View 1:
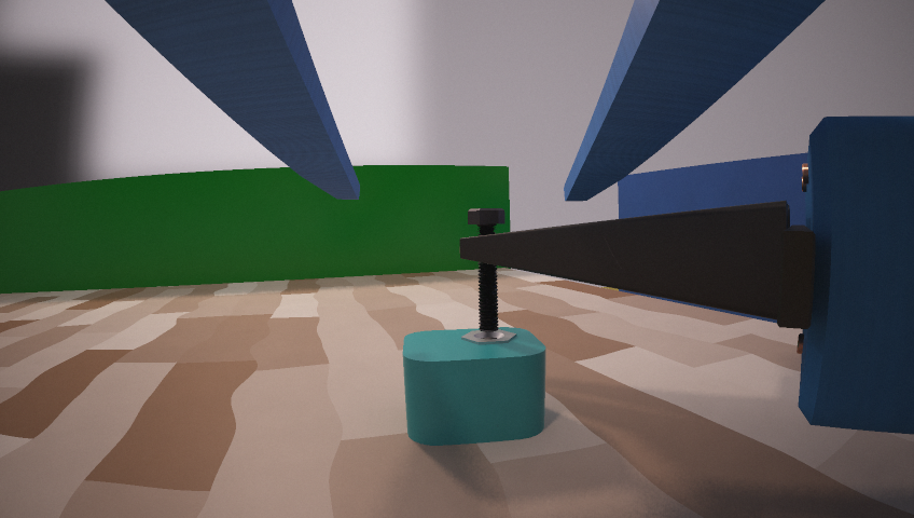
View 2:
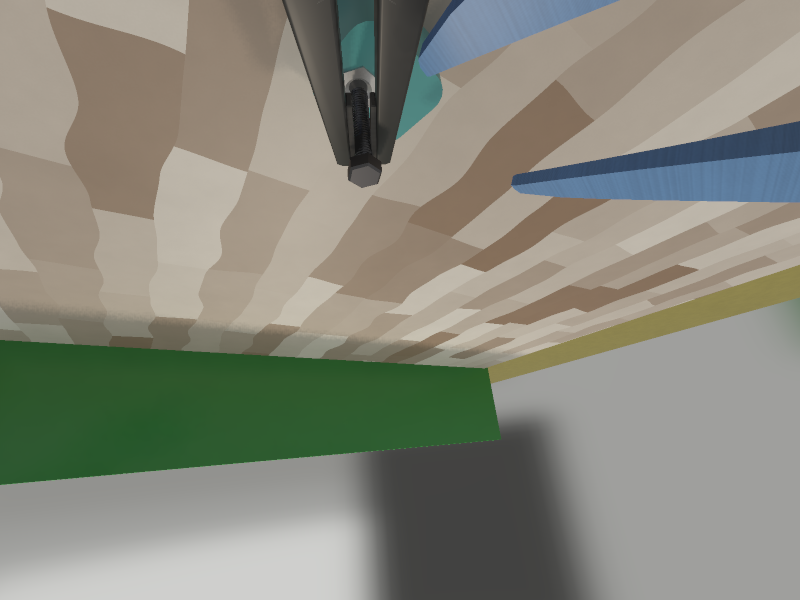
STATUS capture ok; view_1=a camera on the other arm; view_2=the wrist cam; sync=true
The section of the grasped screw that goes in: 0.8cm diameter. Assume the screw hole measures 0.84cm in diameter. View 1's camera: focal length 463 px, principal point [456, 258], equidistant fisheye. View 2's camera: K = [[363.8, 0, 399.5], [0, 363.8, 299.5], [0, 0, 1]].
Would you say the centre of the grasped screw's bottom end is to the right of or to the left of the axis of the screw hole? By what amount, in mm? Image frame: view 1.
Left, 0.1 mm
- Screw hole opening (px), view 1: [489, 335]
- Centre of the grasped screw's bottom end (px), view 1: [488, 329]
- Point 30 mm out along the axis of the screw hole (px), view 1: [487, 259]
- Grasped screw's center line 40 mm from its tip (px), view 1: [486, 227]
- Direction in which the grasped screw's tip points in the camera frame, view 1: [0.03, 1.00, 0.08]
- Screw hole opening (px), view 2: [358, 90]
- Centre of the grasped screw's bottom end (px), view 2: [359, 94]
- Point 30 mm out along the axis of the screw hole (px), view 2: [362, 140]
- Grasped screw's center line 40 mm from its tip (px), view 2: [363, 163]
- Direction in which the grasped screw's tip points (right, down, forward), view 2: [-0.09, -0.92, 0.39]
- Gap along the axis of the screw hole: 2.3 mm
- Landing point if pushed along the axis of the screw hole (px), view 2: [358, 91]
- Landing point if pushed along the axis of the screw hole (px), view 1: [488, 335]
